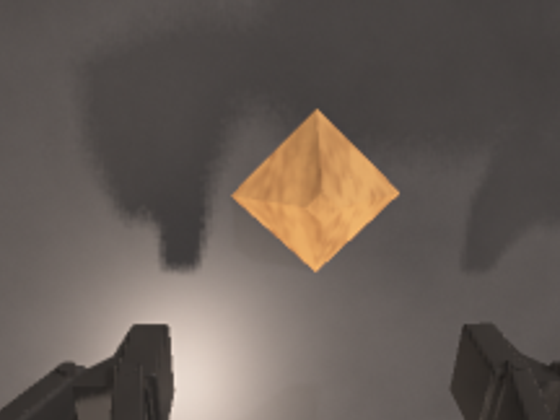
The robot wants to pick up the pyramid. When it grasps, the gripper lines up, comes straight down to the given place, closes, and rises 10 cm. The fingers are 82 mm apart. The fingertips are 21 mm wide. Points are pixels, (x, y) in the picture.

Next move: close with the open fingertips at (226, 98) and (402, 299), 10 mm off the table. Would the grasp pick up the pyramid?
No
